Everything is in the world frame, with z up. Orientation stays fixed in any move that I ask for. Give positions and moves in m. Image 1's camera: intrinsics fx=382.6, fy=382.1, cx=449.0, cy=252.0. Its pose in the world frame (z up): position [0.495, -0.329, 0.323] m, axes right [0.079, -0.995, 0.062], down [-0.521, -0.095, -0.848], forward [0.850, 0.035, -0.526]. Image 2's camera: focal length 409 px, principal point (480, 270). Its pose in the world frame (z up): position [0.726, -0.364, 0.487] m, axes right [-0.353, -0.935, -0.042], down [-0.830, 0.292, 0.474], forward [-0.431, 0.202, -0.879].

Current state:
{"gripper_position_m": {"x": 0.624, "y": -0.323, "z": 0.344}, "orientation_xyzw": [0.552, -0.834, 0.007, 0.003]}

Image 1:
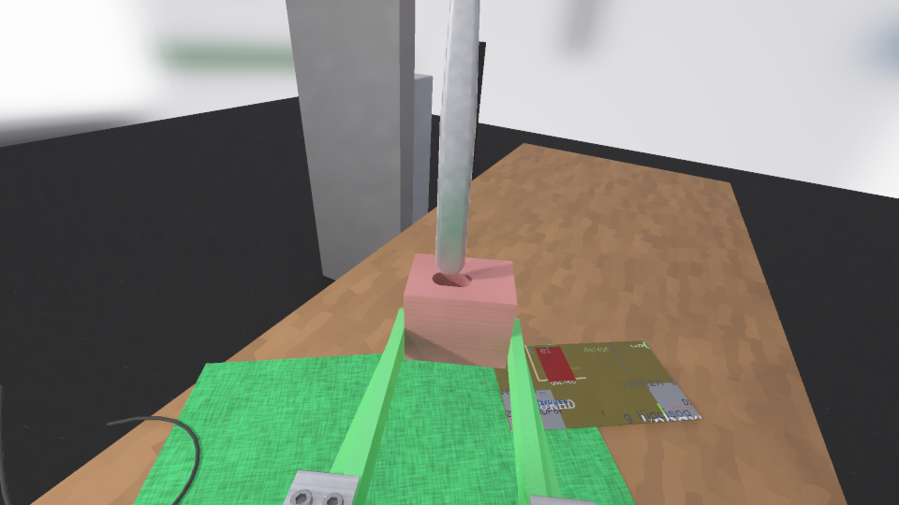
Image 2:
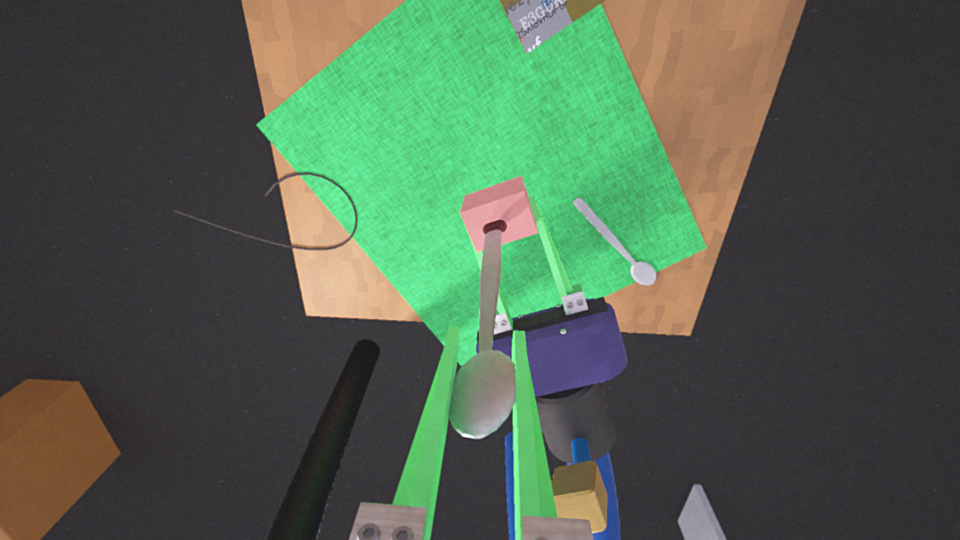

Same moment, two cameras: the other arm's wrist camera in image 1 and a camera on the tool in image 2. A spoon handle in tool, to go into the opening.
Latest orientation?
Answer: [0.552, -0.834, 0.007, 0.003]
